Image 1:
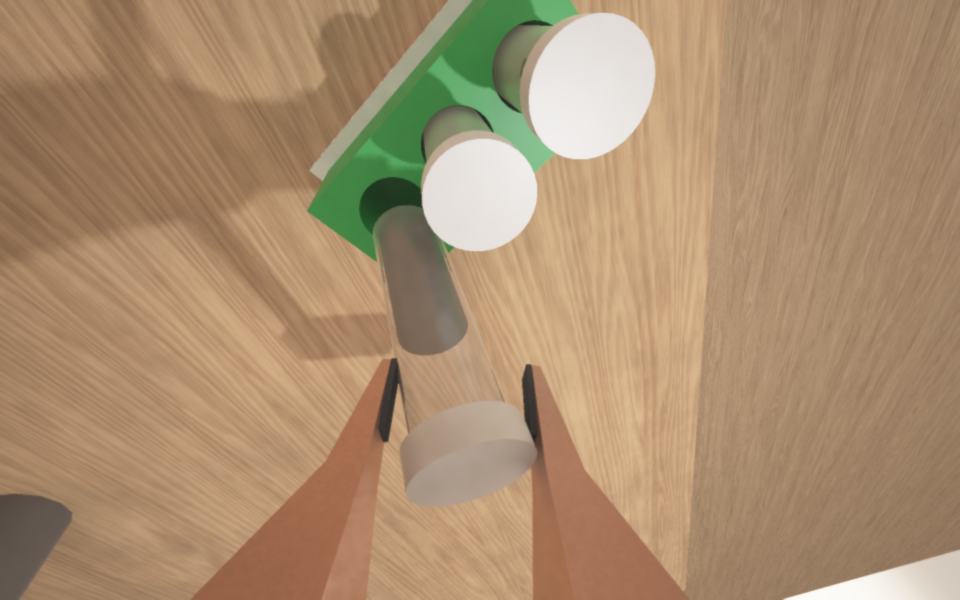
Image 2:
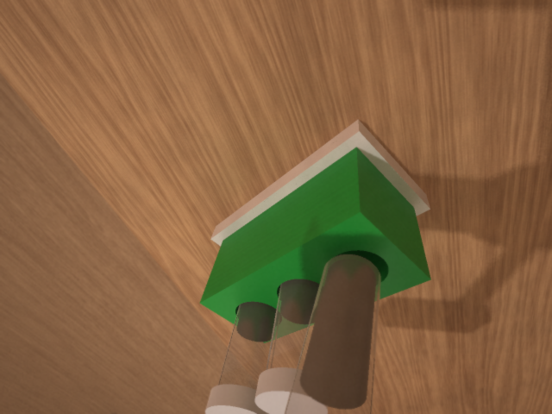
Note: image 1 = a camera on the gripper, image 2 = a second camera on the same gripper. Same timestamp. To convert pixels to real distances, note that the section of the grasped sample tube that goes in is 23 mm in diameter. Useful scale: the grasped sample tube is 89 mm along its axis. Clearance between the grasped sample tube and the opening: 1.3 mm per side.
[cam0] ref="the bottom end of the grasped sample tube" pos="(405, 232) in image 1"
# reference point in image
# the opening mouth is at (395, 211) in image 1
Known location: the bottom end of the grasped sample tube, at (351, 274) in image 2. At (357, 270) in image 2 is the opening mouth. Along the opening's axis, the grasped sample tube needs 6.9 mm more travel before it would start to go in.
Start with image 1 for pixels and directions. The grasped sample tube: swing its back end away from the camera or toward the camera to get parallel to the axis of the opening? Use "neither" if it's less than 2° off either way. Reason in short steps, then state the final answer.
Tip at (405, 232)
50 mm back along its center line: (434, 333)
If it were straight, that would be at (404, 316)
The difference has a component of 18.8 px away from the camera
At about 2.96 px/mm, that's 18.8 / 2.96 = 6.4 mm
Its back end leans asin(6.4 / 50) = 7° that way, so its tip points toward the camera
=> toward
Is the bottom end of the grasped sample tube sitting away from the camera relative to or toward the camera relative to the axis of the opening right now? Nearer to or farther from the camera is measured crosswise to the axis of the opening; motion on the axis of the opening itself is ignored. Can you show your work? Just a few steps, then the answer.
Image 1: tip at (405, 232), opening at (395, 211)
Image 2: tip at (351, 274), opening at (357, 270)
Let g be the gap along the axis, d the offset away from image 1's camera, and s the offset to the right in image 1
s ≈ 3.8 mm
In image 1 it looks 6.8 mm out along the axis: 0.39 g + 0.92 d - 0.03 s = 6.8
In image 2 it looks 1.8 mm out along the axis: 0.77 g - 0.61 d - 0.17 s = 1.8
Solving: g = 6.8 mm, d = 4.6 mm
=> away
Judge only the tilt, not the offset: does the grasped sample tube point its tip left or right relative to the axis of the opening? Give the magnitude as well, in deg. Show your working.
Tip at (405, 232)
50 mm back along its center line: (434, 333)
If it were straight, that would be at (404, 316)
The difference has a component of 30.9 px right
At about 3.81 px/mm, that's 30.9 / 3.81 = 8.1 mm
Its back end leans asin(8.1 / 50) = 9° that way, so its tip points left
=> left, 9°
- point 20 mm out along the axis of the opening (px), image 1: (393, 236)
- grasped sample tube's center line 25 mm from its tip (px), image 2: (343, 323)
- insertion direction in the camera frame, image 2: [0.15, -0.64, 0.75]
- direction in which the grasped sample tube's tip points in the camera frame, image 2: [0.29, -0.51, 0.81]
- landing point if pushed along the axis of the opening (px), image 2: (351, 262)
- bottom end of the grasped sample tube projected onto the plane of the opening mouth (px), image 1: (405, 224)
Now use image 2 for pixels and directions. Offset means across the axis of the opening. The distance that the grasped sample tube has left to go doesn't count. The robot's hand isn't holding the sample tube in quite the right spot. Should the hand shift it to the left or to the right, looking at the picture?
It should shift it to the right.
